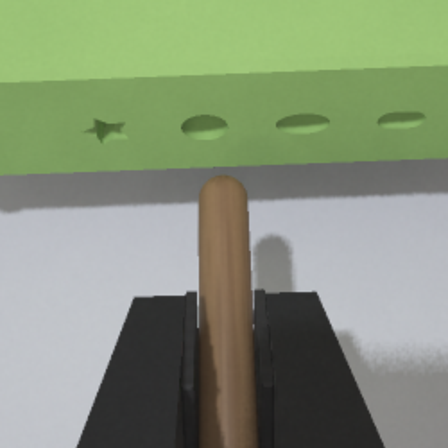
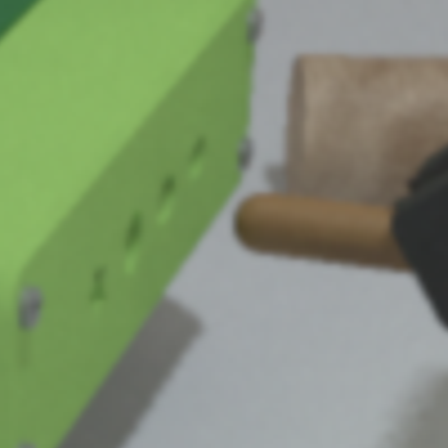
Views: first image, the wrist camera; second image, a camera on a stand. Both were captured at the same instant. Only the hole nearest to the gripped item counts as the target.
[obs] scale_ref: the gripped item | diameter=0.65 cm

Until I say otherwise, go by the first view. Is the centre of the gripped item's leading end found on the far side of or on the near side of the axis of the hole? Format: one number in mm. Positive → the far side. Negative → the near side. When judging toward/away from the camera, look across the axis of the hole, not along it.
-3.2
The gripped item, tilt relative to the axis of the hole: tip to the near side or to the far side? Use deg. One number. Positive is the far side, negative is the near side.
0
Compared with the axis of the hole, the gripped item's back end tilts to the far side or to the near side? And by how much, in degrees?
0°
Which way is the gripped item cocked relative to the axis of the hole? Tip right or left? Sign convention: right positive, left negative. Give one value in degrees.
0
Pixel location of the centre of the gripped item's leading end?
(222, 178)
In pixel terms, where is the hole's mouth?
(204, 127)
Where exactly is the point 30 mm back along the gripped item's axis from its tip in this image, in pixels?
(228, 418)
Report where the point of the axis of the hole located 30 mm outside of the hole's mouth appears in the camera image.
(206, 335)
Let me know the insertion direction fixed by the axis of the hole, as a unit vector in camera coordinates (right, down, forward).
[-0.03, -0.81, 0.58]
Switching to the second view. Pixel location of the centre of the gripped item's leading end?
(233, 219)
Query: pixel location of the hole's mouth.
(133, 243)
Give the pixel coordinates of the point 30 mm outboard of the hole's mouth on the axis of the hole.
(412, 280)
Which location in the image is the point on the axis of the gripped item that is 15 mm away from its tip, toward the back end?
(373, 237)
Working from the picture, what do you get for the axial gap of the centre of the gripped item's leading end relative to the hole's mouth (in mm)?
10.1 mm
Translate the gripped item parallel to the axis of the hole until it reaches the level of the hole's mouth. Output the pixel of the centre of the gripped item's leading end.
(140, 207)
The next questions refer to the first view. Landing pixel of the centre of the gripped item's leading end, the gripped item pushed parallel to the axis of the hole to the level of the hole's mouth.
(221, 115)
